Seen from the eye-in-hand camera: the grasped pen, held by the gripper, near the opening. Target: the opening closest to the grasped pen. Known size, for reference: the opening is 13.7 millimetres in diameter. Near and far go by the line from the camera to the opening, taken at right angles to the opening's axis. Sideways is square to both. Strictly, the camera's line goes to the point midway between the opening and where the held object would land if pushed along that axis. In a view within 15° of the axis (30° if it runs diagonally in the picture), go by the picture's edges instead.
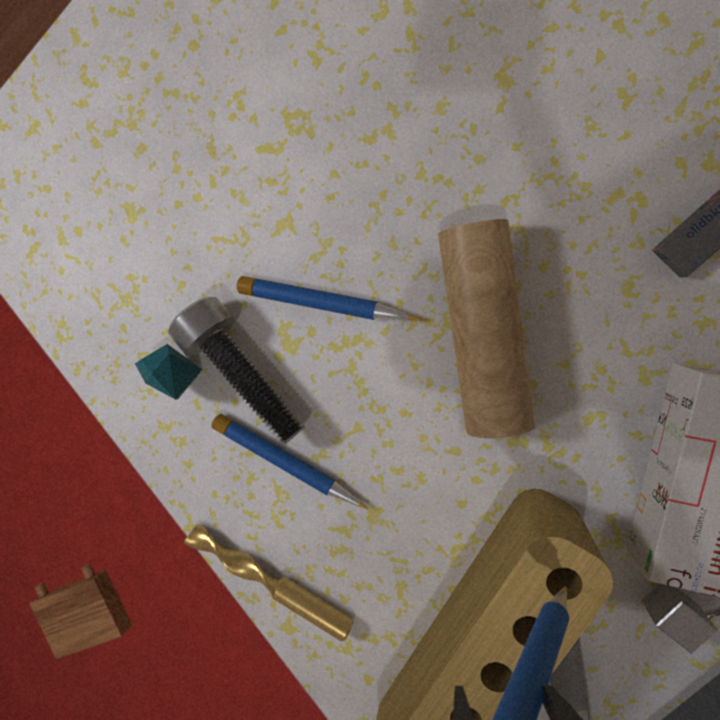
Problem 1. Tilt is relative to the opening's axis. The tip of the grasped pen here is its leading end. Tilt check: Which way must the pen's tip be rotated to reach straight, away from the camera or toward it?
The tip must be rotated 10° toward the camera.

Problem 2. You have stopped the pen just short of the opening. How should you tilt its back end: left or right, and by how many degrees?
Right, 17°

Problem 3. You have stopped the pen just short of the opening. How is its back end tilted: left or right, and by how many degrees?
Left, 17°

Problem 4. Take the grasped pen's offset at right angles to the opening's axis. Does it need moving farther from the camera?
Yes.

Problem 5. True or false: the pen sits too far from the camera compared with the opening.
False
